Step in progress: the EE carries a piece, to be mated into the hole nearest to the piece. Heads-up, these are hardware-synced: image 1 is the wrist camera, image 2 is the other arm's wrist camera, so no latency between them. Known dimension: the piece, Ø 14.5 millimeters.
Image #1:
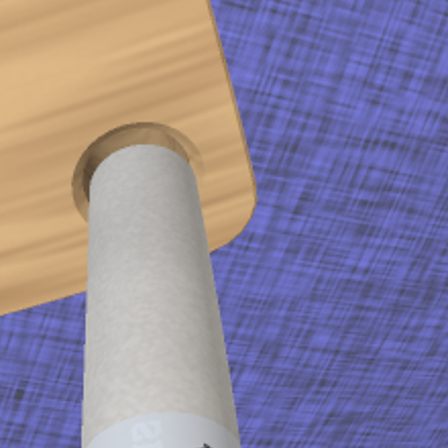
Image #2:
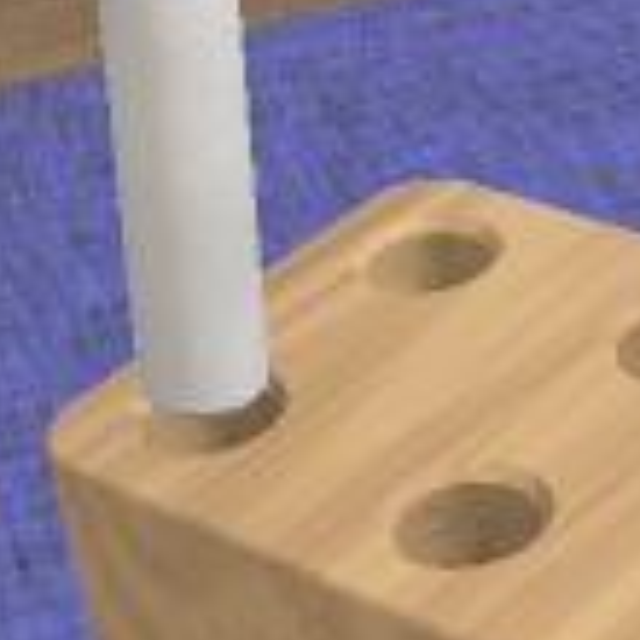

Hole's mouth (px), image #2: [206, 408]
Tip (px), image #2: [204, 390]
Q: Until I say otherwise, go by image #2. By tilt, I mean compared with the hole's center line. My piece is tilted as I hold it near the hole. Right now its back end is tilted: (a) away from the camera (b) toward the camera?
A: a
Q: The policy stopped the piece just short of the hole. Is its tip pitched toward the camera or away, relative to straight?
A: Its tip is pitched toward the camera.
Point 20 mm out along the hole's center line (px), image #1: [165, 264]
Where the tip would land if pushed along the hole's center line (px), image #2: [209, 412]
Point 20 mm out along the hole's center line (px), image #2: [174, 256]
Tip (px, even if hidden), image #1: [143, 187]
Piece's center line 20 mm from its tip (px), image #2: [189, 228]
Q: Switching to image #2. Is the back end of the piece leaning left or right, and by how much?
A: Right, 6°
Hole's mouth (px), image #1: [138, 182]
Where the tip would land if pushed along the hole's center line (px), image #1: [139, 177]
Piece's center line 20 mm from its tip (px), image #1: [149, 276]
